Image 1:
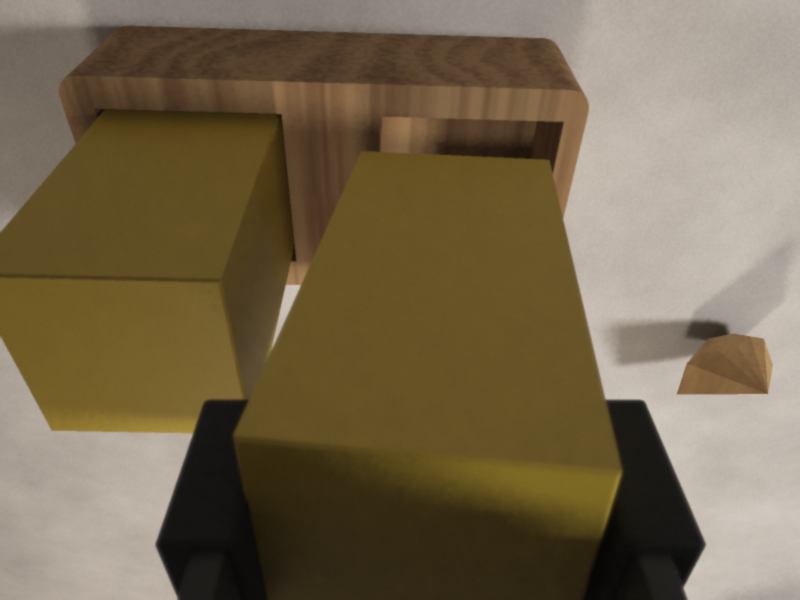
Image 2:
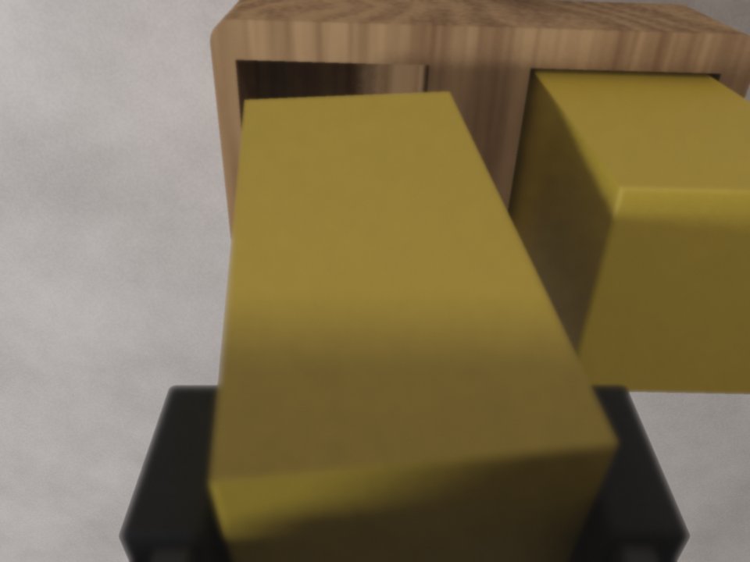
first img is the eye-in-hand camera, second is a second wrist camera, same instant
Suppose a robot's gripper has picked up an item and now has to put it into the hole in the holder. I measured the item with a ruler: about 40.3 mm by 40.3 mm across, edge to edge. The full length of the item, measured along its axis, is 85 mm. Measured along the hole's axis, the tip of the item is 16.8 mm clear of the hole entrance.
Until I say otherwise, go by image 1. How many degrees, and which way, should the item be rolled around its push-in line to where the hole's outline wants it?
2° clockwise.
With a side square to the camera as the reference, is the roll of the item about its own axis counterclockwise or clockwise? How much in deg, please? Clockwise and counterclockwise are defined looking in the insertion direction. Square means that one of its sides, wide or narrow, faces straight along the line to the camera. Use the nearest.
counterclockwise, 2°
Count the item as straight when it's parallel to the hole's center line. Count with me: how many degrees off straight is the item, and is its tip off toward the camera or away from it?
8 degrees, away from the camera.
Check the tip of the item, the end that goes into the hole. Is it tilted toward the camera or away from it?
Away from it
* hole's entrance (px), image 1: (463, 198)
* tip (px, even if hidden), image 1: (449, 237)
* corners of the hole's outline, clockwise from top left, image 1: (379, 116), (564, 121), (533, 267), (378, 263)
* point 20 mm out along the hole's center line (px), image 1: (469, 245)
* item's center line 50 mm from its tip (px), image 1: (435, 378)
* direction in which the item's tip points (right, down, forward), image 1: [0.11, -0.56, 0.82]
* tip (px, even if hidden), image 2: (349, 182)
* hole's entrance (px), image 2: (333, 153)
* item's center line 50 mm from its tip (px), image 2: (376, 348)
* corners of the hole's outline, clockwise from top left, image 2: (235, 59), (429, 65), (416, 234), (250, 230)
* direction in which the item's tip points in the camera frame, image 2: [-0.11, -0.64, 0.76]
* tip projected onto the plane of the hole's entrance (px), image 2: (351, 153)
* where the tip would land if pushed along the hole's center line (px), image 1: (445, 199)
